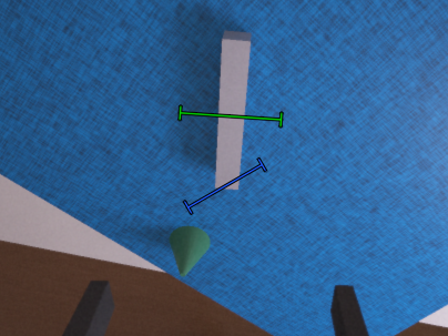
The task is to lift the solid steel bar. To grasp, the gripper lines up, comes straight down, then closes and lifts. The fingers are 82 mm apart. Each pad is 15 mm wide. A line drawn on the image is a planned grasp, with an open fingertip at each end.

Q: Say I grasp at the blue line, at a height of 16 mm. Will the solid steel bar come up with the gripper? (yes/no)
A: no
